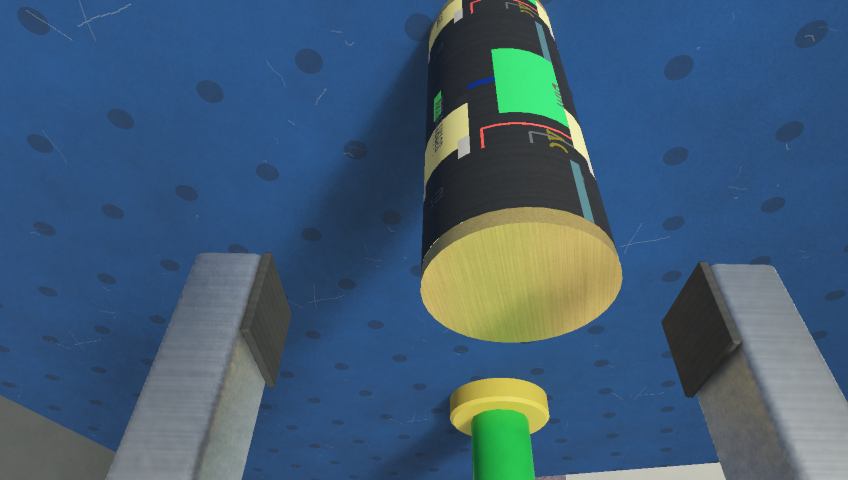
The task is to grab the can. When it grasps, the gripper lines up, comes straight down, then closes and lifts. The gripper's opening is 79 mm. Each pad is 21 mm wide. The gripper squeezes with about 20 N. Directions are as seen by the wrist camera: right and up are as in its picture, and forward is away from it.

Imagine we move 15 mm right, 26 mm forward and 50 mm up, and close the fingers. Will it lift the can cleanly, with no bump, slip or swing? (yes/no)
no
